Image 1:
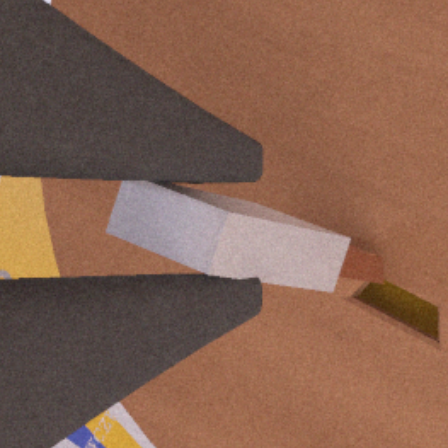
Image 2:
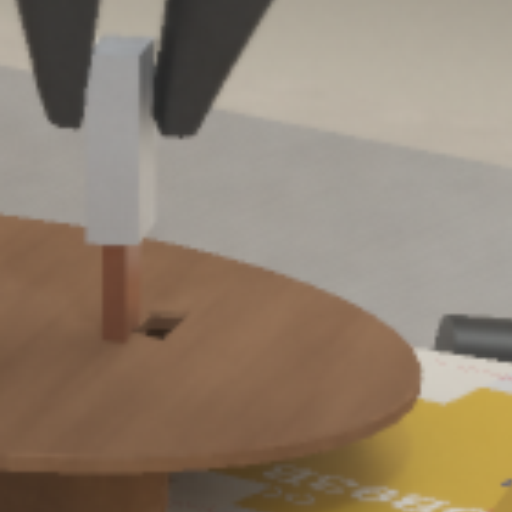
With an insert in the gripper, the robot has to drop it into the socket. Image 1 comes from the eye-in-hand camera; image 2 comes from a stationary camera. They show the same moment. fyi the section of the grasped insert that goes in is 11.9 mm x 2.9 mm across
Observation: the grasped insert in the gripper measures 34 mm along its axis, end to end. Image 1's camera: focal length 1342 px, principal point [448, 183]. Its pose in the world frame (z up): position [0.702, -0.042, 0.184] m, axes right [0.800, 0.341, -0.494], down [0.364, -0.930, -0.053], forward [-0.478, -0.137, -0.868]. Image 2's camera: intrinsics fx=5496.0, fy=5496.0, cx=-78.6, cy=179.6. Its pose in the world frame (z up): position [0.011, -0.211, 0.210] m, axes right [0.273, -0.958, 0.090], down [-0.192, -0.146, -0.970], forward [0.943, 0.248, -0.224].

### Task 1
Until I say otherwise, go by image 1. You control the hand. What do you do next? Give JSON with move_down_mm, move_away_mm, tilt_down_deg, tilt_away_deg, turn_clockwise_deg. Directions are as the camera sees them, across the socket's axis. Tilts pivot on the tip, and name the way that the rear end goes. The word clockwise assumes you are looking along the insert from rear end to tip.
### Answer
{"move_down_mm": 5.6, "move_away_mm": -6.3, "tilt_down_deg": 5, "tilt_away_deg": 3, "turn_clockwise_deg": 5}
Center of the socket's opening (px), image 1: [396, 304]
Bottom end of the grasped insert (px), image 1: [349, 257]
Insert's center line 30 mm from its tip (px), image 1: [191, 227]
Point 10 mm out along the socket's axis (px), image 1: [348, 306]
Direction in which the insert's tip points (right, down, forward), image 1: [0.45, 0.15, 0.88]
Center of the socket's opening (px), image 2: [157, 323]
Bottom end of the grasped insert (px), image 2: [120, 332]
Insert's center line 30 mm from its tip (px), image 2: [120, 79]
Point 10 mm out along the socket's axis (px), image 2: [165, 241]
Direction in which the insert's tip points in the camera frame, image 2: [0.01, 0.98, 0.20]
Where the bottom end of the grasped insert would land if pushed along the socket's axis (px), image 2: [120, 334]
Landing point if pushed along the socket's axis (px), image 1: [350, 257]

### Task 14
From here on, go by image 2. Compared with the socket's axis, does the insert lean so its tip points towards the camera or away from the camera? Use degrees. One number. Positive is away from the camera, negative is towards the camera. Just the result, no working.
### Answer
-1

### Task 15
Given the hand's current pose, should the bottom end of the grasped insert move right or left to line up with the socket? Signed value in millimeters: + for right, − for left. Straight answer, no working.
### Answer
4.2

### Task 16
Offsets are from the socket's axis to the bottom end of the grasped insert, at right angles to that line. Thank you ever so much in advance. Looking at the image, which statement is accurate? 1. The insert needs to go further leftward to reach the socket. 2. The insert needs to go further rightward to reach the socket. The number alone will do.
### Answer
2
